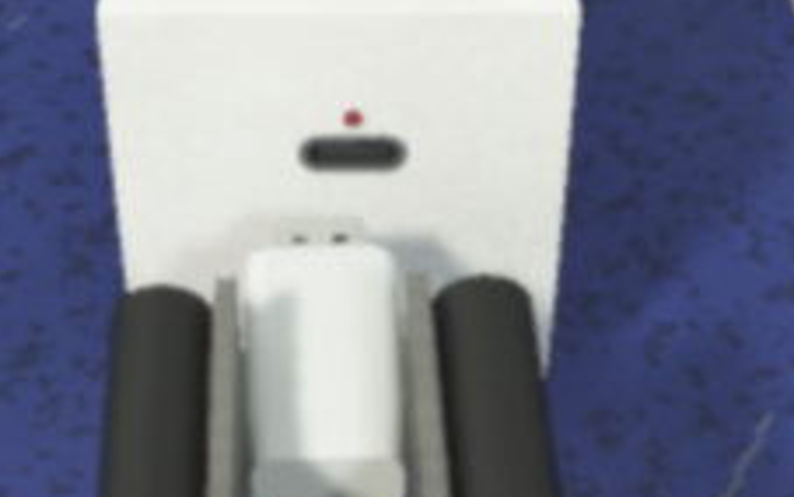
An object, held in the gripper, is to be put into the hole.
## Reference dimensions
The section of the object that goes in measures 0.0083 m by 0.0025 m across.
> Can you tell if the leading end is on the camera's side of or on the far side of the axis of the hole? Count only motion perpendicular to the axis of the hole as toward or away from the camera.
far side

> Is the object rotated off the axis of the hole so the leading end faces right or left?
left

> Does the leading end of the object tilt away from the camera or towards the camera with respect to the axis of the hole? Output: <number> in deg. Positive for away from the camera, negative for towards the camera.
-2

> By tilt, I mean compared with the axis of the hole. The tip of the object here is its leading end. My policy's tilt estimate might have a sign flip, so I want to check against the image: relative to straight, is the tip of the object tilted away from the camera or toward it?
The tip is tilted toward the camera.

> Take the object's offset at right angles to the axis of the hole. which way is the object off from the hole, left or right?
left

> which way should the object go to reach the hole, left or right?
right

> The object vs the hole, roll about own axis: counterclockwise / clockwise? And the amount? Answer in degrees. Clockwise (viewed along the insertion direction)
0 degrees
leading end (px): (319, 223)
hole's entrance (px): (352, 153)
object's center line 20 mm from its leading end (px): (324, 387)
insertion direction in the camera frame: [-0.01, -0.56, 0.83]
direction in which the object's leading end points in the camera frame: [-0.04, -0.58, 0.82]
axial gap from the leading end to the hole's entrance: 9.0 mm
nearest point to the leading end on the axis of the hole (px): (353, 216)
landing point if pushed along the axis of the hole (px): (320, 161)
